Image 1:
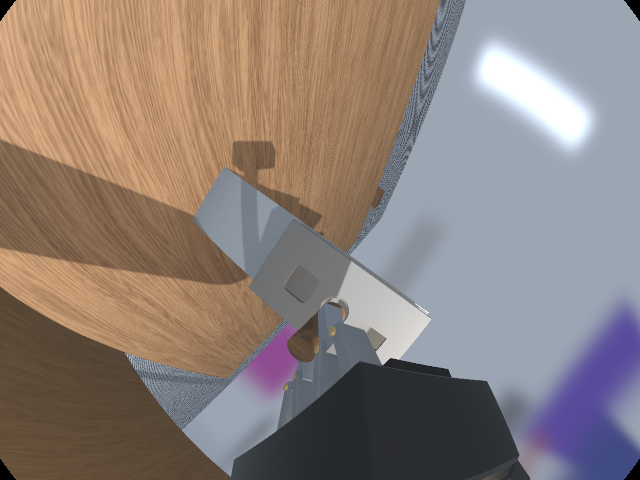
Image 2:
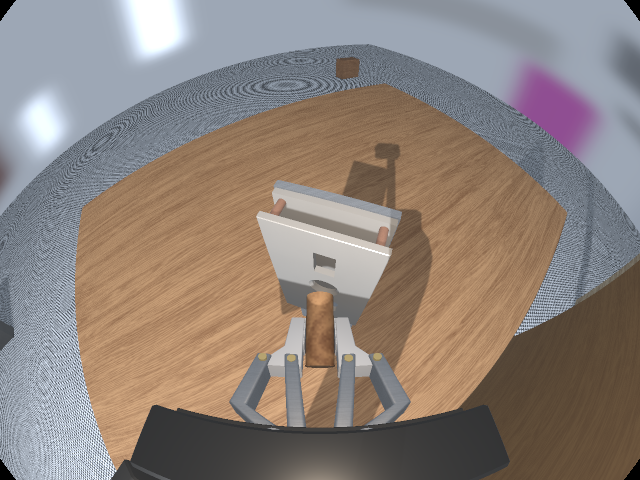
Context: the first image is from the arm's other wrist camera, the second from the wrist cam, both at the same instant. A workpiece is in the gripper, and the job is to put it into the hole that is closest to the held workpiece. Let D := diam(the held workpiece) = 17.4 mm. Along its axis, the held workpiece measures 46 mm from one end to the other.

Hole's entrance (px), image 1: [334, 310]
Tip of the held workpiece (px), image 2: [320, 296]
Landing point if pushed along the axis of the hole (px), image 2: [323, 287]
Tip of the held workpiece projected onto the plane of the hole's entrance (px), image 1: [335, 311]
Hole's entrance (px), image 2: [323, 287]
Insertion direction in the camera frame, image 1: [0.27, 0.11, 0.96]

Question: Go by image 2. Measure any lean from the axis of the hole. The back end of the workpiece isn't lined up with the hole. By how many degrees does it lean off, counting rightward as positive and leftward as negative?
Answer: +19°

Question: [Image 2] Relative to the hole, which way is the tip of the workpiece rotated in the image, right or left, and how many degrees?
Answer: Left, 19 degrees
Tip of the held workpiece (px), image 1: [333, 313]
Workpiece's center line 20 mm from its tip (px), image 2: [320, 326]

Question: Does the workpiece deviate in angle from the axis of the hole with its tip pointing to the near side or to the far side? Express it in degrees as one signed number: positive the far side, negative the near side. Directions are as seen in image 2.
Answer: 4

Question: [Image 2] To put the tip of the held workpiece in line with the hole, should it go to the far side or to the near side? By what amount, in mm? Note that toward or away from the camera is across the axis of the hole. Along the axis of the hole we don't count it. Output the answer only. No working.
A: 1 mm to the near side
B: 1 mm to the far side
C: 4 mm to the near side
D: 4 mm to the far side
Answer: B

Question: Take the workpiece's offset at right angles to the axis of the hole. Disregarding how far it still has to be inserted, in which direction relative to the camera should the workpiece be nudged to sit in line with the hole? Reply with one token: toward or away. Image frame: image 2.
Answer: away
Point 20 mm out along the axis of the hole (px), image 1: [327, 315]

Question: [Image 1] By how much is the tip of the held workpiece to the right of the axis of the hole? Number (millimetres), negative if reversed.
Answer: 1
